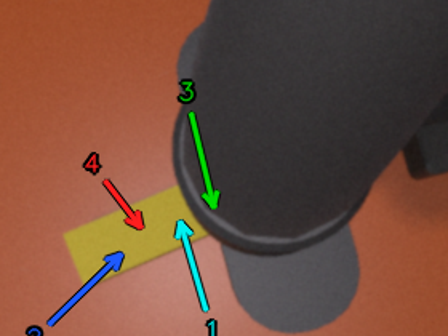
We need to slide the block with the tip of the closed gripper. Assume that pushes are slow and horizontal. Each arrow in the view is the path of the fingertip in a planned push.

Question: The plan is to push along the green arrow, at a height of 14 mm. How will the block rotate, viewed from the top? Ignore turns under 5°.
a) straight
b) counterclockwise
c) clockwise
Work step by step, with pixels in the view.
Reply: The push goes from (191, 114) to (213, 206).
In the view, it goes mostly down.
The center of mass is at (144, 232).
The push's line passes right of the center of mass.
Pushing down, right of the center of mass, turns it clockwise.
Answer: c
